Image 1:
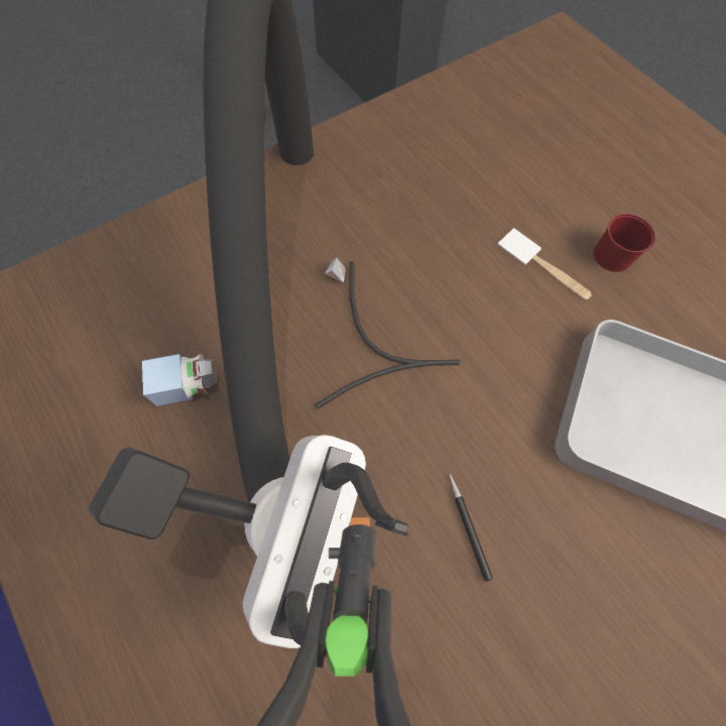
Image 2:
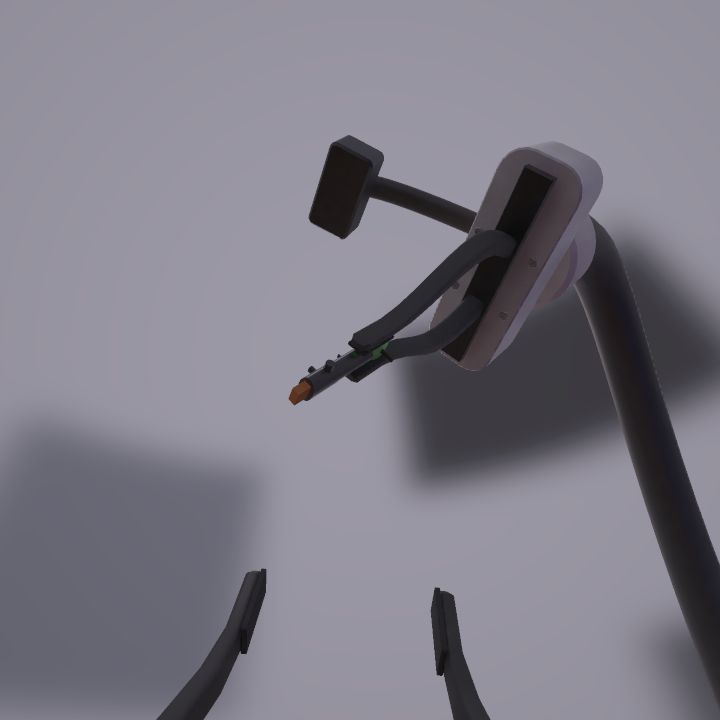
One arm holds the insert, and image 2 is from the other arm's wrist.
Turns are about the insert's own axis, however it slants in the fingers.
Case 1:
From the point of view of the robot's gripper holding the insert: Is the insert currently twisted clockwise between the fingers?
no

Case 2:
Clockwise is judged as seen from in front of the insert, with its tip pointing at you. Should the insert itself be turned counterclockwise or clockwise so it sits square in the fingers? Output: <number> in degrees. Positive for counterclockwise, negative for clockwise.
8
